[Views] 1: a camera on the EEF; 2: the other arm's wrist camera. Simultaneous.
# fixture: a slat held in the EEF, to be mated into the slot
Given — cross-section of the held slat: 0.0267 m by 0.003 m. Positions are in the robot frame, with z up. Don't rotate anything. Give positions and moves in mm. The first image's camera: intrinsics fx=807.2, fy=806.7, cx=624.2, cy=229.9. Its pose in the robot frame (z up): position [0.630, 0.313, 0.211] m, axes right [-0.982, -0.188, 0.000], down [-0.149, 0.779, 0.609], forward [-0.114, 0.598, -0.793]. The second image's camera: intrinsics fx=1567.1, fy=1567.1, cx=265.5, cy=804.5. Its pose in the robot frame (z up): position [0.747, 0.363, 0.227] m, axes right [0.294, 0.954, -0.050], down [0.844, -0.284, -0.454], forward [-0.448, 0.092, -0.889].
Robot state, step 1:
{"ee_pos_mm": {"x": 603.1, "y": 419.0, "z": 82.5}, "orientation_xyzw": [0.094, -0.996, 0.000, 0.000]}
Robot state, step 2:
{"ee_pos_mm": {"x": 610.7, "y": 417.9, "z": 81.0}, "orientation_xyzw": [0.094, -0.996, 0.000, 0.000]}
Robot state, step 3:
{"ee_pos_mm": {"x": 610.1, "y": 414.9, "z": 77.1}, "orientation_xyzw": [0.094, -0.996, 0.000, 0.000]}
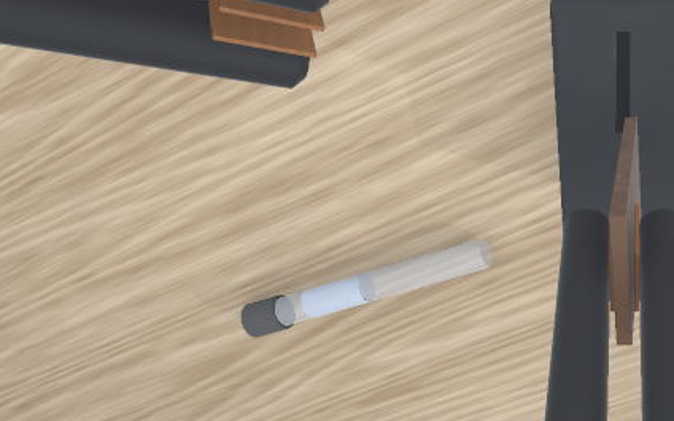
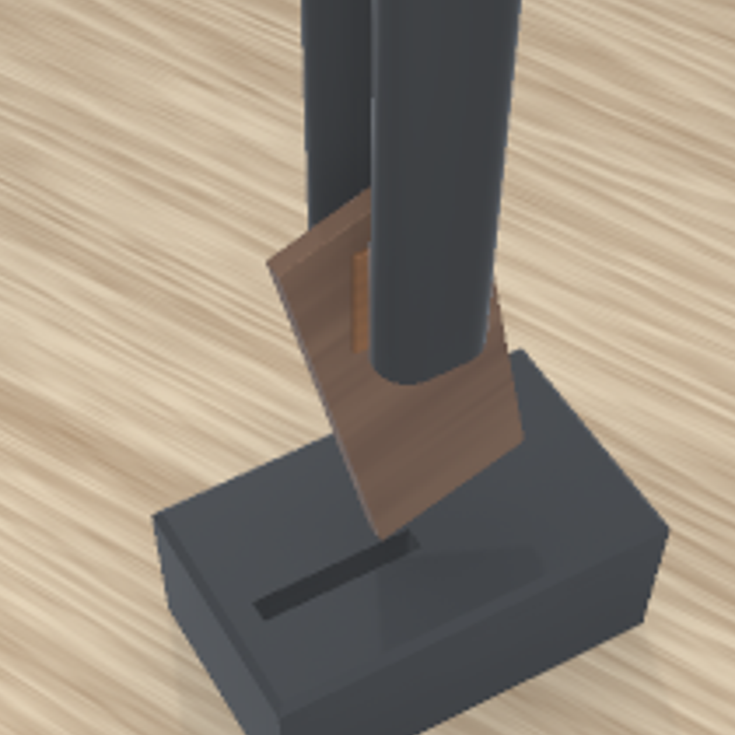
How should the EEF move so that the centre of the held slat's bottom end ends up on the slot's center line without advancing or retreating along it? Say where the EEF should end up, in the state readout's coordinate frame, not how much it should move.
{"x": 616.7, "y": 394.9, "z": 77.1}
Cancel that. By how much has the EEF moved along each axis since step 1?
{"x": 7.0, "y": -4.1, "z": -5.4}
